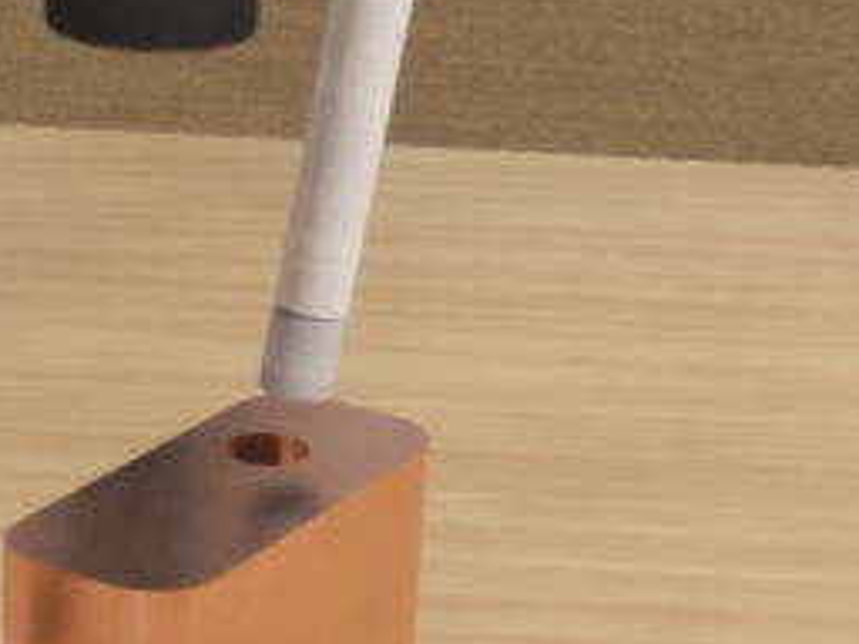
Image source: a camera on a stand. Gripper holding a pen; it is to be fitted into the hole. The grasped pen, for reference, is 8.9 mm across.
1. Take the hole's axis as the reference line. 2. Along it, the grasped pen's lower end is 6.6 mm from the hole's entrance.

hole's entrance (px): (266, 449)
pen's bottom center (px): (292, 396)
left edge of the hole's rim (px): (222, 447)
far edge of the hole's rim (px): (267, 433)
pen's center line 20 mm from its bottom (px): (324, 234)
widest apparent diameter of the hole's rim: 87 px
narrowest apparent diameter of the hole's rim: 32 px
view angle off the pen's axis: 74°
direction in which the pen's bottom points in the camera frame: [-0.20, 0.90, 0.38]
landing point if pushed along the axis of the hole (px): (289, 447)
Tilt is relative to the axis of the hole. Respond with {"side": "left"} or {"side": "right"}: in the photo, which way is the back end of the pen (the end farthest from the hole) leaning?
{"side": "right"}
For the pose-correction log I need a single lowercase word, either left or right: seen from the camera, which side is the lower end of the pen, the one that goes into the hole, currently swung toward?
left
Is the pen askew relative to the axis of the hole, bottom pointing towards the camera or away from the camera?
towards
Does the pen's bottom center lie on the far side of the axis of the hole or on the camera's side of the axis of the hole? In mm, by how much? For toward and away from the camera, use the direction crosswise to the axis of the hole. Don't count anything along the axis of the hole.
1 mm to the far side
